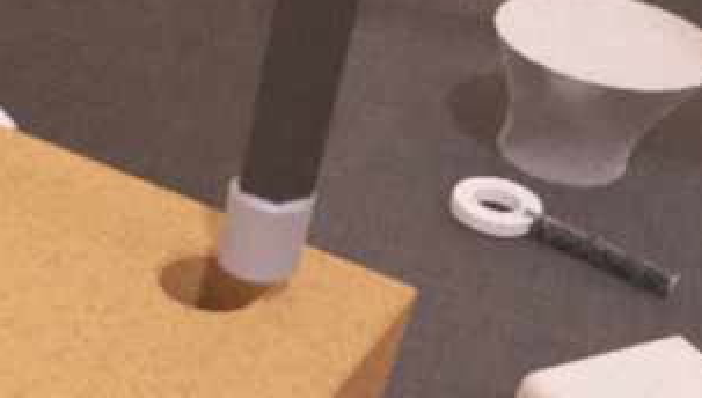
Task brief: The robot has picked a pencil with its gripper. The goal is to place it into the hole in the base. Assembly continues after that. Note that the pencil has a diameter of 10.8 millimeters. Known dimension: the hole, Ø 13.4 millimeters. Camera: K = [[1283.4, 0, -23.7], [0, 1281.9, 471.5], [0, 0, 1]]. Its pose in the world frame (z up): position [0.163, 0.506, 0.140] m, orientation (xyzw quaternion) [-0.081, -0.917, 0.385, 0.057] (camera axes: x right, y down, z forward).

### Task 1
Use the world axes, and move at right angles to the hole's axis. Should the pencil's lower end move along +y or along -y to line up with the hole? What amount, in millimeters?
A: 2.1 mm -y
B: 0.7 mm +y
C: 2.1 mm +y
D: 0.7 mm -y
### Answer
A

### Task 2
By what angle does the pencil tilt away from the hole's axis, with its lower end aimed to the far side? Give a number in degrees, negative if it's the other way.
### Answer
-2

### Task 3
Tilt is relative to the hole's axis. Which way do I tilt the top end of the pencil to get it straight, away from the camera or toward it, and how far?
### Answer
Toward the camera, 2 degrees

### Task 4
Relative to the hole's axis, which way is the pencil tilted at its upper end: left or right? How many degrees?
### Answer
left, 1°

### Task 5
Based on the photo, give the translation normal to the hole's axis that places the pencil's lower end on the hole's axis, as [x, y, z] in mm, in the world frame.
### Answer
[5.4, -2.1, 0.0]

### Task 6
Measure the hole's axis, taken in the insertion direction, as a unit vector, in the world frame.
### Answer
[0.00, 0.00, -1.00]
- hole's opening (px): (209, 278)
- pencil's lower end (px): (256, 266)
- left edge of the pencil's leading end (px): (224, 260)
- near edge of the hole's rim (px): (202, 306)
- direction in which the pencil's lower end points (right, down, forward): [-0.04, 0.75, 0.67]
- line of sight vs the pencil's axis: 59°
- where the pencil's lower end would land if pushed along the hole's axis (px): (252, 284)
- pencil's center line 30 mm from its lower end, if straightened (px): (305, 57)
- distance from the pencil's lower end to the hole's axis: 5.8 mm
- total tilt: 2°
